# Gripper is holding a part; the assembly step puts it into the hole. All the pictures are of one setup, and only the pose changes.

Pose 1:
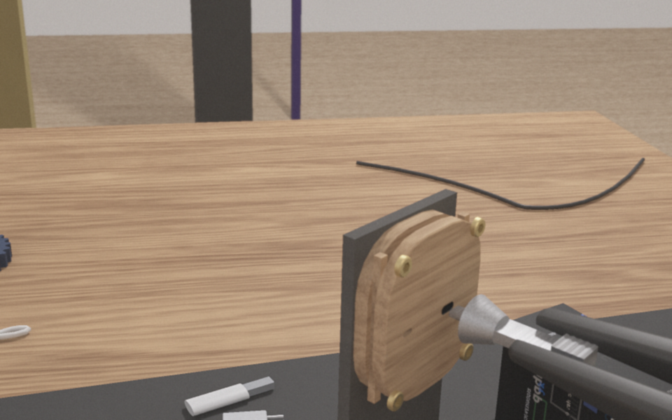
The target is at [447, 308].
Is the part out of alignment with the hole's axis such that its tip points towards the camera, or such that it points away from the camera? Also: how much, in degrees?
0 deg
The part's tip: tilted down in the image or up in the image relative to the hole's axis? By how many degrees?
0 deg
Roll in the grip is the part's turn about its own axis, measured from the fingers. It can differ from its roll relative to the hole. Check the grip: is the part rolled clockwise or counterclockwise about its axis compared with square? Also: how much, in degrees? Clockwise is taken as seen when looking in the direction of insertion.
clockwise, 15 deg
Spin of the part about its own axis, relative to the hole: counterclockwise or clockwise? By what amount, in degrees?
0 deg
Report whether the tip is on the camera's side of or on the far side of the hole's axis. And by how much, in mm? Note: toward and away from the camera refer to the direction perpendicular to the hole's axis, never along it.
0 mm
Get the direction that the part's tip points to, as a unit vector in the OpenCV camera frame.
[-0.75, -0.27, 0.60]

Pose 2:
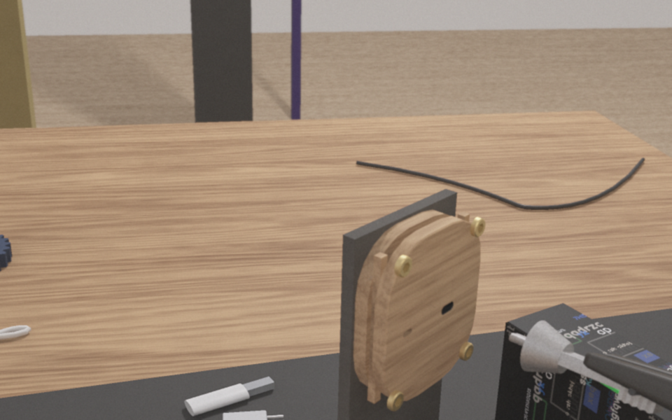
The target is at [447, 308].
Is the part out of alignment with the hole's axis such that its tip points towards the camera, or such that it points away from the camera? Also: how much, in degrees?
0 deg
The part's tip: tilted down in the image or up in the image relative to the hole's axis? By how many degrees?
0 deg
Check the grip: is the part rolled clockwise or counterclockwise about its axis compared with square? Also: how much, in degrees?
0 deg
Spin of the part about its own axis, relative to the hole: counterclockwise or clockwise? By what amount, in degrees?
clockwise, 26 deg
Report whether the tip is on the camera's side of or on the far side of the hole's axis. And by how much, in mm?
far side, 1 mm
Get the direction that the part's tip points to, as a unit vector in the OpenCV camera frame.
[-0.75, -0.27, 0.60]

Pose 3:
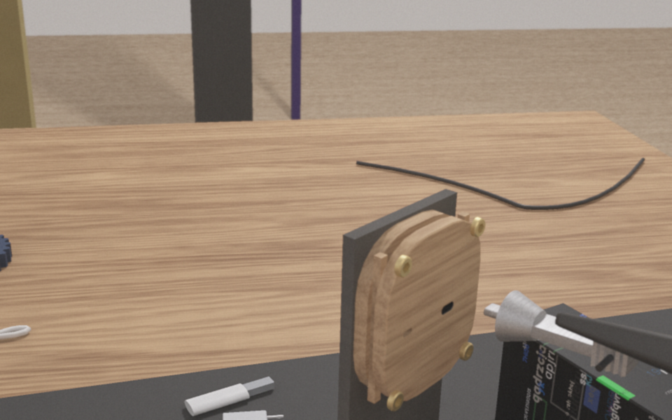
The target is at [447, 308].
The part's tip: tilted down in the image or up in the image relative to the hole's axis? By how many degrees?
down, 3 deg
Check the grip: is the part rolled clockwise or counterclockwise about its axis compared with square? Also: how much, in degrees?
counterclockwise, 31 deg
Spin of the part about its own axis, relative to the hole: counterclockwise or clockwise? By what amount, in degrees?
0 deg
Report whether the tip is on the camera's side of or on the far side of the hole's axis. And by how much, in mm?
0 mm
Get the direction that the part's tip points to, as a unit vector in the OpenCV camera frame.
[-0.77, -0.21, 0.61]

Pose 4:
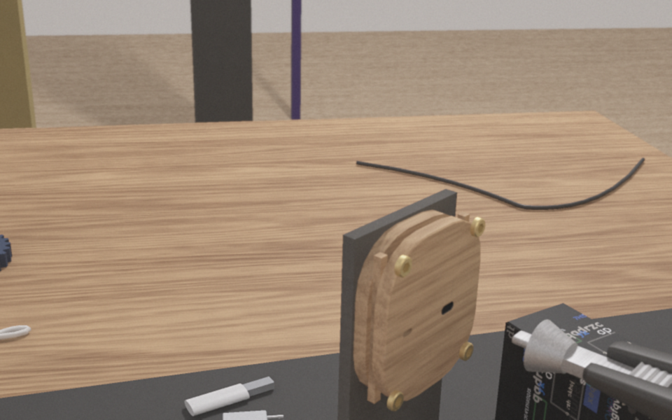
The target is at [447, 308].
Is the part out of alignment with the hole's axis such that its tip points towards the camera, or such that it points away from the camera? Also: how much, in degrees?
0 deg
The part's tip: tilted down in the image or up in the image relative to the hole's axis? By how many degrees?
0 deg
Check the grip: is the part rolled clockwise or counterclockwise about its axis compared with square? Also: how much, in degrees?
0 deg
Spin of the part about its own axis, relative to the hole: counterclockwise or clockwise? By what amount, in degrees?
0 deg
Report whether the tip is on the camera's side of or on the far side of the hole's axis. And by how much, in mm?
0 mm
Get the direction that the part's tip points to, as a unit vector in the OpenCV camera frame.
[-0.75, -0.27, 0.60]

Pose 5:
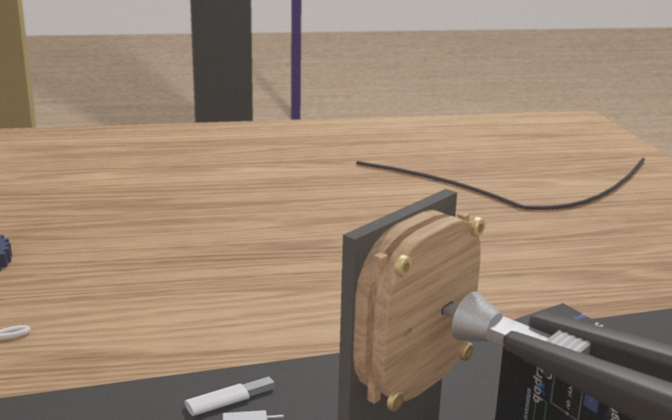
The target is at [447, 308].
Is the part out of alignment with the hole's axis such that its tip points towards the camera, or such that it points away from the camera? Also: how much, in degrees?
0 deg
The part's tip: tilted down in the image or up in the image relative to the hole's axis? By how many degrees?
0 deg
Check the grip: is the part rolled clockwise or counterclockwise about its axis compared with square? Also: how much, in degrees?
0 deg
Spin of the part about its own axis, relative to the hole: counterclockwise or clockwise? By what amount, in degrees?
0 deg
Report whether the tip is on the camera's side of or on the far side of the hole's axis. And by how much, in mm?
0 mm
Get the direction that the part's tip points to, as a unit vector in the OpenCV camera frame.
[-0.75, -0.27, 0.60]

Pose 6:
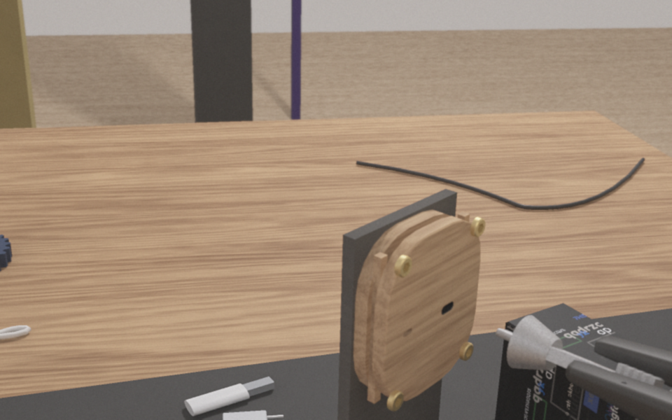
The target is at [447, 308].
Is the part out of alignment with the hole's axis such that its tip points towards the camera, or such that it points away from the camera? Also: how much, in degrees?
0 deg
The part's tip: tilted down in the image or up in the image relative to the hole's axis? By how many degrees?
0 deg
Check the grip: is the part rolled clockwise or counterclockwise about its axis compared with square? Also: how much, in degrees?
clockwise, 30 deg
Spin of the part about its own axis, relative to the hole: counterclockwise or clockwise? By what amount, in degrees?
clockwise, 30 deg
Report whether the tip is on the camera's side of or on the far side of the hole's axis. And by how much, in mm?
camera's side, 11 mm
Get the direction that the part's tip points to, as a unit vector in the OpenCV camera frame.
[-0.75, -0.27, 0.60]

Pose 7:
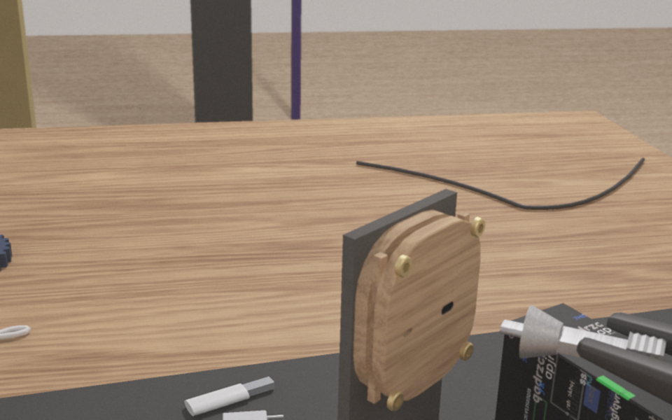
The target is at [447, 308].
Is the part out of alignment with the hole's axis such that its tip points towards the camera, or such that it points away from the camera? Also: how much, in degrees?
towards, 15 deg
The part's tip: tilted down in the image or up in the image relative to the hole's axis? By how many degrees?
down, 10 deg
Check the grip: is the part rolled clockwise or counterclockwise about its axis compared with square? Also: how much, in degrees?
0 deg
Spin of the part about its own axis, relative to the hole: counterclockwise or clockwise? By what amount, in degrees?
0 deg
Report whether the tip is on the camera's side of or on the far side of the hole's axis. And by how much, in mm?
camera's side, 1 mm
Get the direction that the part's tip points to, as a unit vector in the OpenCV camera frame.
[-0.91, -0.17, 0.37]

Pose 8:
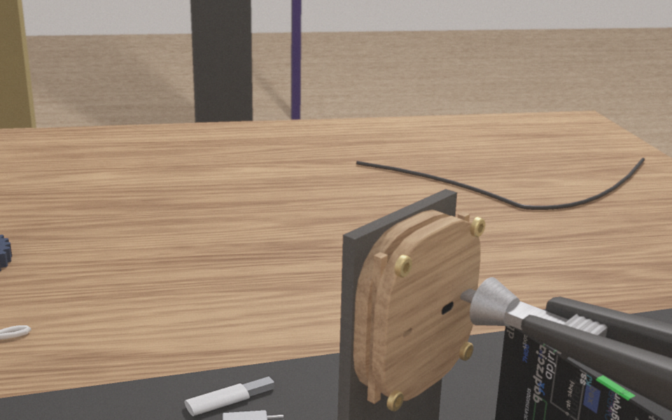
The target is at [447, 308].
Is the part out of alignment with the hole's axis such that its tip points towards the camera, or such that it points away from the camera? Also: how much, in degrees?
0 deg
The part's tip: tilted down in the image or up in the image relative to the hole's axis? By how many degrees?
0 deg
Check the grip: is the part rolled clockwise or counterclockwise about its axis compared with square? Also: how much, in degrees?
0 deg
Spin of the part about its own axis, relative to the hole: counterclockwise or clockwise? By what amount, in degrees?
0 deg
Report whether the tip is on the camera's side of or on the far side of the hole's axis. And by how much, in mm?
far side, 6 mm
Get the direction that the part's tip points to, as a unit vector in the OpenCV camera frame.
[-0.75, -0.27, 0.60]
